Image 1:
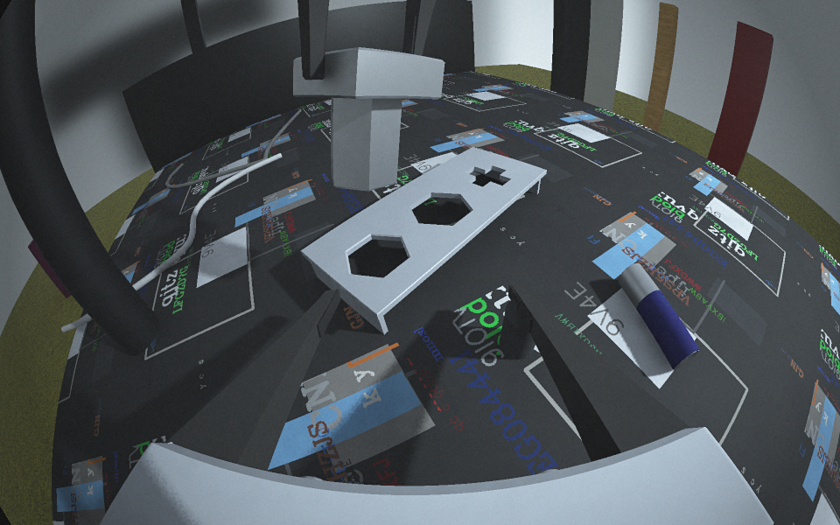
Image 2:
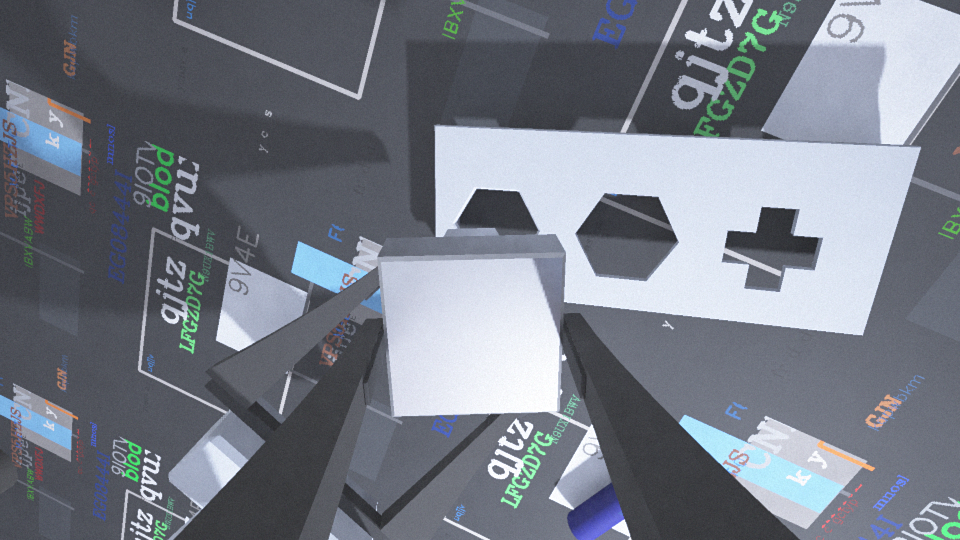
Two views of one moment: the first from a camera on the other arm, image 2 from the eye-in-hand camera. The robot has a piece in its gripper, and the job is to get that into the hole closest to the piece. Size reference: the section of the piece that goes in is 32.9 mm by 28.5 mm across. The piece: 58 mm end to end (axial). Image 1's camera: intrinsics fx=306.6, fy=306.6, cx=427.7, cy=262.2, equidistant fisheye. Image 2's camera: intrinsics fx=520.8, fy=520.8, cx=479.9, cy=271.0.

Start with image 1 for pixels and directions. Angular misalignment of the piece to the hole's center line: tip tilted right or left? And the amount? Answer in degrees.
12.3° left
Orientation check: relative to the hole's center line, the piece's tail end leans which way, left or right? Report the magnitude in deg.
12.3° right
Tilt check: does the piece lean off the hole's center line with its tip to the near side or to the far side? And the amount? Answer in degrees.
8.0° to the near side
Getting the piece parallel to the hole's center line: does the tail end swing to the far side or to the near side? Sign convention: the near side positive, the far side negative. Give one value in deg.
8.0
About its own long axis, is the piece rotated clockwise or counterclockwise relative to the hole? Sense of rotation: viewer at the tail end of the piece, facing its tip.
counterclockwise
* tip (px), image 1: x=362, y=180
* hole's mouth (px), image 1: x=376, y=253
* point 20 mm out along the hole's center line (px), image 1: x=369, y=225
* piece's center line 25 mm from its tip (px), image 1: x=364, y=127
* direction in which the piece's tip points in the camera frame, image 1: [-0.09, 0.84, 0.54]
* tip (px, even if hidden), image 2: x=472, y=265
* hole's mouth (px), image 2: x=495, y=227
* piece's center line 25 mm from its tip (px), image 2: x=472, y=292
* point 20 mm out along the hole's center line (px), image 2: x=485, y=239
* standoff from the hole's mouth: 47 mm
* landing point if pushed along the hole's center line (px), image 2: x=498, y=231
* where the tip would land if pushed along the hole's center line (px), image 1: x=380, y=254
